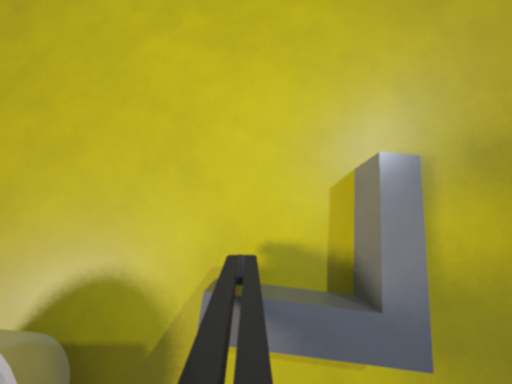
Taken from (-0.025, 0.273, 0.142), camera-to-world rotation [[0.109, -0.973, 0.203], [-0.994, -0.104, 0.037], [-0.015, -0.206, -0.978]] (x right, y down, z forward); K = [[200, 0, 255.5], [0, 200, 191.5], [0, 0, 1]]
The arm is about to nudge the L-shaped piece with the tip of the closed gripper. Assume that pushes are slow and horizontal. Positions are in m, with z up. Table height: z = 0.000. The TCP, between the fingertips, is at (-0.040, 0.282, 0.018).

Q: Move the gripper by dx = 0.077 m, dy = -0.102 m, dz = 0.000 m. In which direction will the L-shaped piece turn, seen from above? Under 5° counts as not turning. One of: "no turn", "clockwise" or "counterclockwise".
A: clockwise
